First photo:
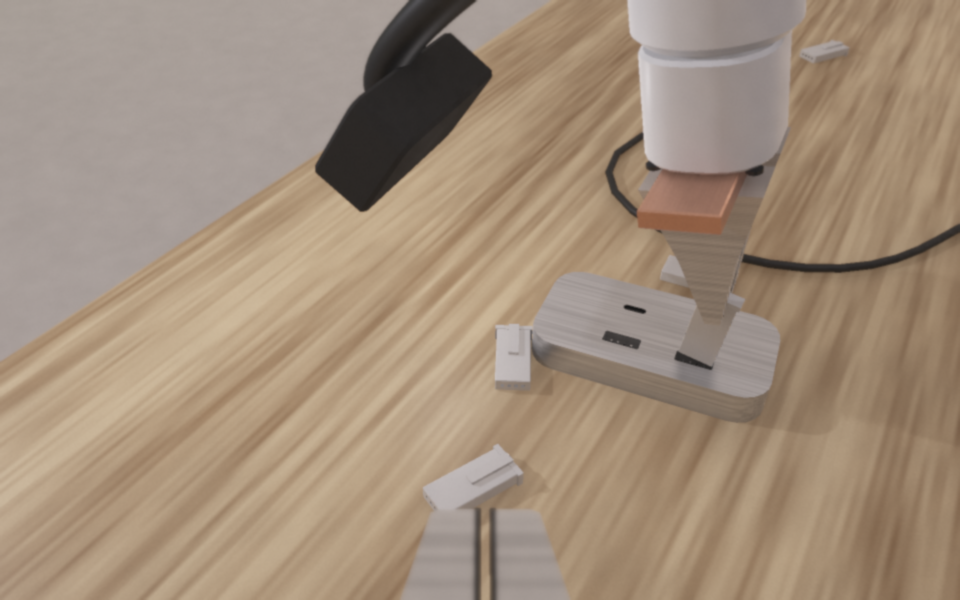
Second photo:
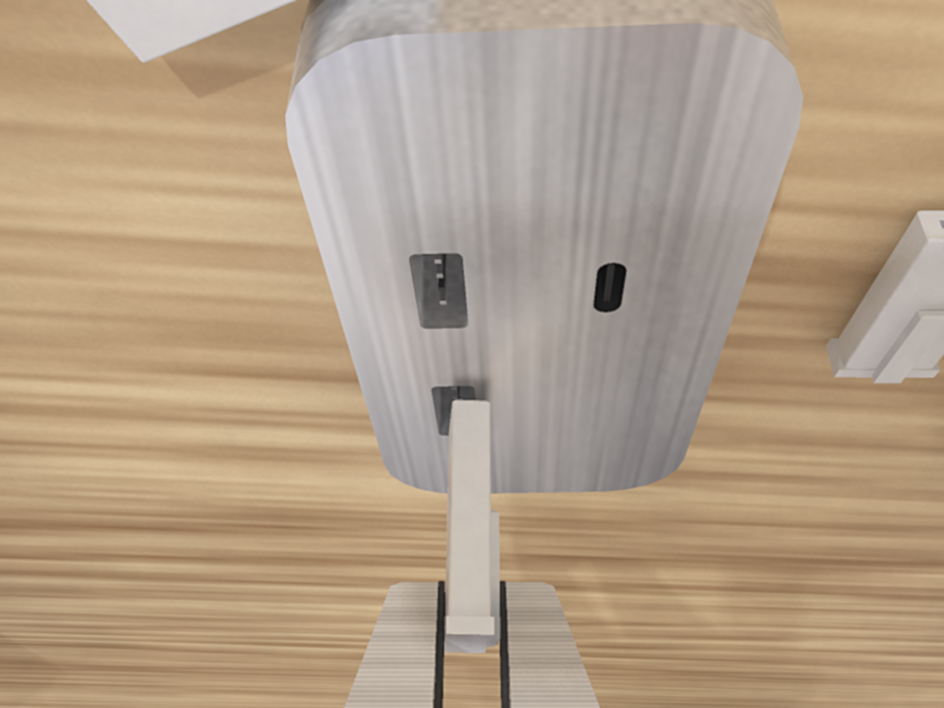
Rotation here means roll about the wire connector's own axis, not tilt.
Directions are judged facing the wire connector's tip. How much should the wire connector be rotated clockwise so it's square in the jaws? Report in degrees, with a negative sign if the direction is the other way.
4

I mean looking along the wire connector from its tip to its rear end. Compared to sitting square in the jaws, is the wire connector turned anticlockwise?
Yes

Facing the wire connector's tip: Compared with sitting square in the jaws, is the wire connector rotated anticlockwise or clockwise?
Anticlockwise

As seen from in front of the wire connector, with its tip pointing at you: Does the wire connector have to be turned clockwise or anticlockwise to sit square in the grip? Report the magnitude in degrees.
Clockwise, 4°
